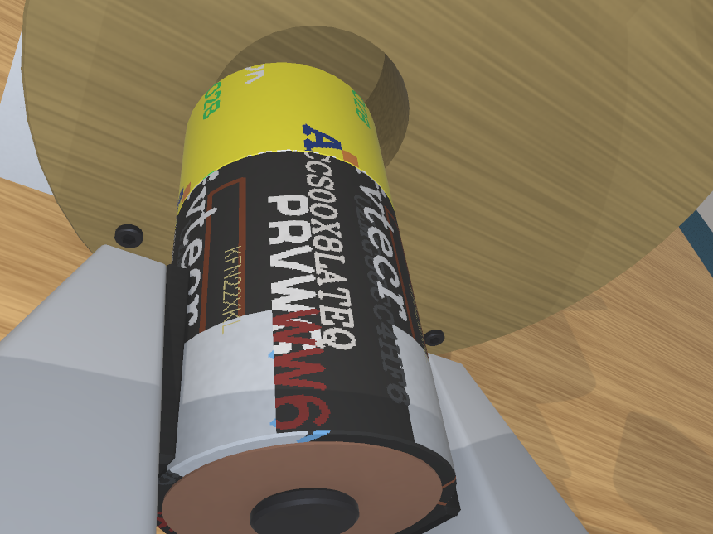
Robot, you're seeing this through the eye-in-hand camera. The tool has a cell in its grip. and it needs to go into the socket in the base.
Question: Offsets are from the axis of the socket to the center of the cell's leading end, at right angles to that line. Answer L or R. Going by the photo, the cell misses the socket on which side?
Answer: L
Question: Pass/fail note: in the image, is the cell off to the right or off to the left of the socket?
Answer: Off to the left
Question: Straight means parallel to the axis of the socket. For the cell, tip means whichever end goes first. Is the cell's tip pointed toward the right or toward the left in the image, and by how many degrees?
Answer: Toward the right, 2°
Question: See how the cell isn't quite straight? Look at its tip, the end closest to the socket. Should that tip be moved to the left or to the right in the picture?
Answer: Left
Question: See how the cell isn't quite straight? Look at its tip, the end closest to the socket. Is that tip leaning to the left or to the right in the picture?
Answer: Right
